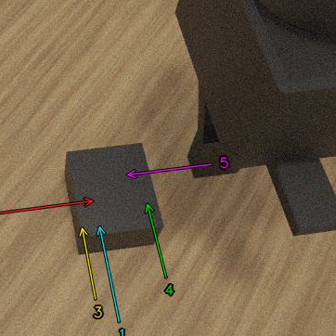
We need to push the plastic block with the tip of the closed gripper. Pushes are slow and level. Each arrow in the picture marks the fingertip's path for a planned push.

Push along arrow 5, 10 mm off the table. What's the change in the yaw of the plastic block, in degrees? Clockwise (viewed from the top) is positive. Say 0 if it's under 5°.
-14

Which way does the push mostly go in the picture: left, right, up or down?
left

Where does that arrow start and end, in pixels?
From (211, 164) to (127, 174)
